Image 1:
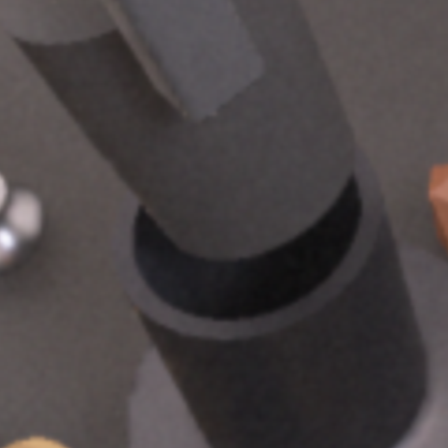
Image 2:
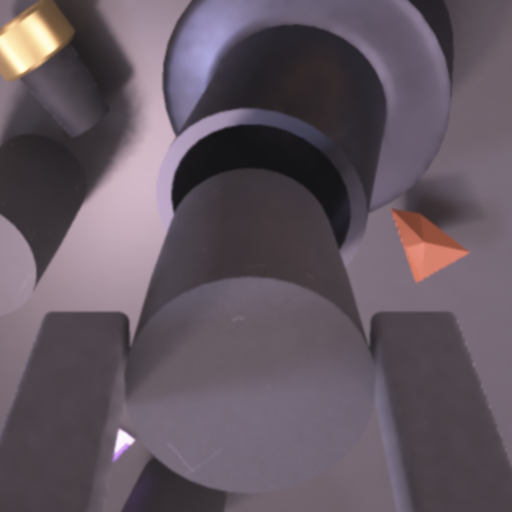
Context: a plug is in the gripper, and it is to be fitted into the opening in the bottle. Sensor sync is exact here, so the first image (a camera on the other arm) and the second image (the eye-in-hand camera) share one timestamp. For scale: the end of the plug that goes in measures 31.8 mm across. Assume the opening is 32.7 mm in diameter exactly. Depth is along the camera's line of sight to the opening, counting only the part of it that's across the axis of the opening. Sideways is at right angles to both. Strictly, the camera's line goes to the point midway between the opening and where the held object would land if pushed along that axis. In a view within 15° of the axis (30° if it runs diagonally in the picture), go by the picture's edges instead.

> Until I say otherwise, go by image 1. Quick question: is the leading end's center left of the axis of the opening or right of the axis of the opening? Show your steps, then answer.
Leading end at (257, 176), opening at (245, 219)
Gap along the axis ≈ 6.7 mm
Pushed straight in, it lands at (268, 206)
Its miss has a component of 26.4 px right
Scale that way ≈ 7.26 px/mm
Offset = 26.4 / 7.26 = 3.6 mm
=> right

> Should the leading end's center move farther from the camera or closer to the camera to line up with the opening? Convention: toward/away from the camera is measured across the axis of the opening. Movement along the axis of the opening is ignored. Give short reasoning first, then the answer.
Image 1: leading end at (257, 176), opening at (245, 219)
Image 2: leading end at (249, 244), opening at (259, 206)
Let g be the gap along the axis, d the offset away from image 1's camera, and s the offset to the right in image 1
s ≈ 3.6 mm
In image 1 it looks 4.8 mm out along the axis: 0.63 g + 0.78 d - 0.01 s = 4.8
In image 2 it looks 0.8 mm across the axis (right is positive): 1.0 d + 0.04 s = 0.8
Solving: g = 6.9 mm, d = 0.7 mm
=> closer

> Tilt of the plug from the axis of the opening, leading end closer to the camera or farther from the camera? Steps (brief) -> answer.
Leading end at (257, 176)
10 mm back along its center line: (226, 125)
If it were straight, that would be at (240, 129)
The difference has a component of 9.7 px farther from the camera
At about 5.7 px/mm, that's 9.7 / 5.7 = 1.7 mm
Its back end leans asin(1.7 / 10) = 10° that way, so its leading end points closer to the camera
=> closer

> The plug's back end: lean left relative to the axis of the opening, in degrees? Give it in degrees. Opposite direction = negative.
9

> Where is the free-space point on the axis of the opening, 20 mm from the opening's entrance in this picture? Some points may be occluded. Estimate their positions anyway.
(209, 127)

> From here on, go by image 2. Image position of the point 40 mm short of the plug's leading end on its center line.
(249, 381)

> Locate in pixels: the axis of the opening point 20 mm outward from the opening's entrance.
(234, 269)

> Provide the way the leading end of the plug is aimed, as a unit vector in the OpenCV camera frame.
[0.00, -0.31, 0.95]

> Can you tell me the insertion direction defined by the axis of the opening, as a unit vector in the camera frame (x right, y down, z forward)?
[0.20, -0.40, 0.89]

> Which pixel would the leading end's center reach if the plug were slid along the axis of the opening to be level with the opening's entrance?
(257, 224)

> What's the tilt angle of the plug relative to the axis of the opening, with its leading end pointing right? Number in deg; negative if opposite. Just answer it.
-9

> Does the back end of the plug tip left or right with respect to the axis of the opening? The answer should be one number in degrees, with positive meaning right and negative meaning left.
9
